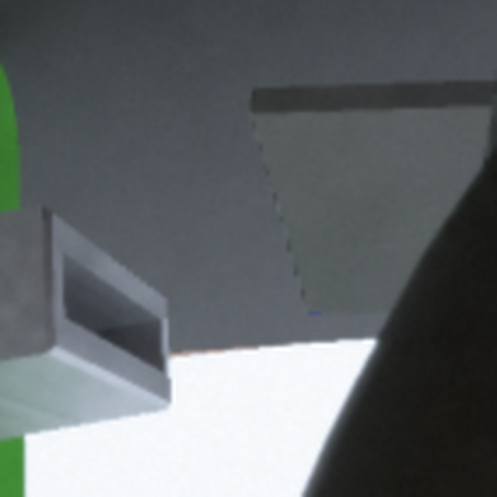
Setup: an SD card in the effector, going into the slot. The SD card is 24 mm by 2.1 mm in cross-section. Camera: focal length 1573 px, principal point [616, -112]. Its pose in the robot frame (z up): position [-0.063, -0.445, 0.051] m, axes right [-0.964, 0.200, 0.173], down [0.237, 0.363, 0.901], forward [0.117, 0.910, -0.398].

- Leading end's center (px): [281, 209]
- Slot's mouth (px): [118, 318]
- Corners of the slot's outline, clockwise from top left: [62, 251], [161, 320], [164, 373], [64, 317]
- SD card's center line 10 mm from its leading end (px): [427, 204]
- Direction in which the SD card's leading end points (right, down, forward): [-1.00, 0.03, -0.01]
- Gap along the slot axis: 11.2 mm
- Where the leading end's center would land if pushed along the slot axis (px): [115, 236]
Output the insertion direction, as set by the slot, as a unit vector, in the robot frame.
[0.97, -0.24, 0.00]
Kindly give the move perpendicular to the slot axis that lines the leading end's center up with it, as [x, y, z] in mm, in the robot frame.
[0.0, -0.1, 5.6]
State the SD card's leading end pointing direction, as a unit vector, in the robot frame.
[0.97, -0.19, -0.14]
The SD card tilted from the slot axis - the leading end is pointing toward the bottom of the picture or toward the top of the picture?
Up
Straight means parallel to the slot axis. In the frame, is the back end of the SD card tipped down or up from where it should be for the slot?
down
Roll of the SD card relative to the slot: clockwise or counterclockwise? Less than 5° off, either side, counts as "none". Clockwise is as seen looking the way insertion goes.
Clockwise
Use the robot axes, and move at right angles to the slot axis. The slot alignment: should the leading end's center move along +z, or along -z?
+z
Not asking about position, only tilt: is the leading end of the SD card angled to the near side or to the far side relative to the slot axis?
Far side
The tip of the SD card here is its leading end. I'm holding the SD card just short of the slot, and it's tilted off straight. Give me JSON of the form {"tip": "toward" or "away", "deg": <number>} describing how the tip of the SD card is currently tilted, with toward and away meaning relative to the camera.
{"tip": "away", "deg": 4}
